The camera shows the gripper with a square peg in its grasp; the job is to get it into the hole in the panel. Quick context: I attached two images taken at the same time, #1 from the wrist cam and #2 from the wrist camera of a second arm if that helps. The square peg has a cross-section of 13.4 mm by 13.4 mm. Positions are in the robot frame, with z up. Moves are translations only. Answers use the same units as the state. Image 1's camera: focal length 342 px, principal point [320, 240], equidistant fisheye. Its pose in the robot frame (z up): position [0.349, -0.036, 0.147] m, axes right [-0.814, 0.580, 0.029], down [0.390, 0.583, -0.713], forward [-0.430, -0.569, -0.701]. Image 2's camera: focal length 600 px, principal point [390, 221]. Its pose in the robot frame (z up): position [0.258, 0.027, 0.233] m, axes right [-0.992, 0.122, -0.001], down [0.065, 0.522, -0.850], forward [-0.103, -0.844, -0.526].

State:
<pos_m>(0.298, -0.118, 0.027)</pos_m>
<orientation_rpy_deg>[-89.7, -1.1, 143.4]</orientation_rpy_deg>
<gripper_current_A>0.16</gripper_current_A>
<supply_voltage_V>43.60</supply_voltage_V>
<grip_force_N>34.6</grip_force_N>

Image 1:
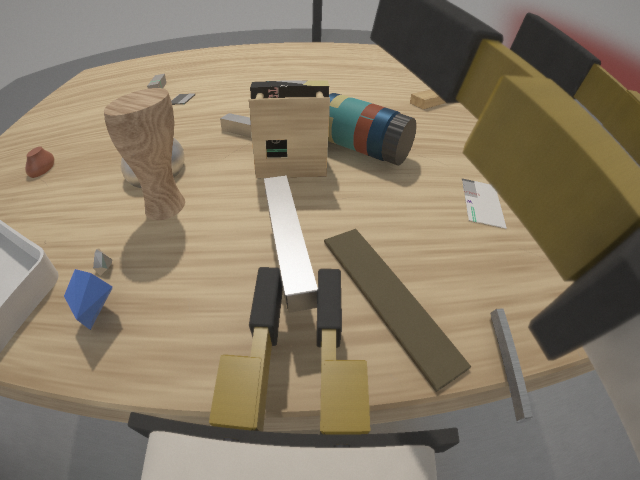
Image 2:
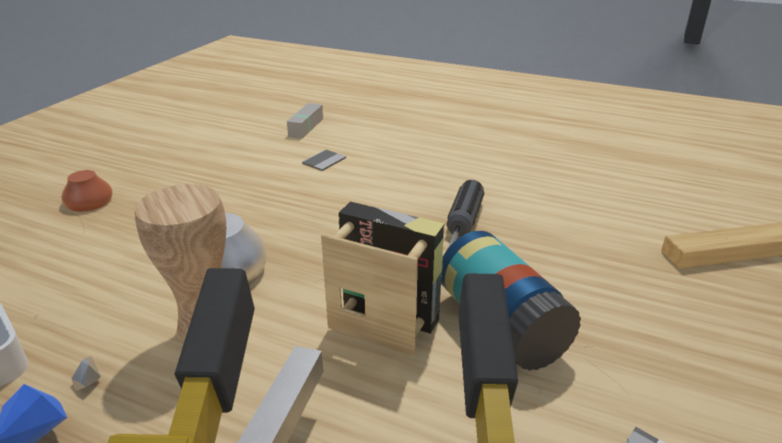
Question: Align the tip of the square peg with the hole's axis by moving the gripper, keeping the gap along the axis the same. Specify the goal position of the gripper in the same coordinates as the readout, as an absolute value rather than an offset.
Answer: (0.299, -0.119, 0.026)
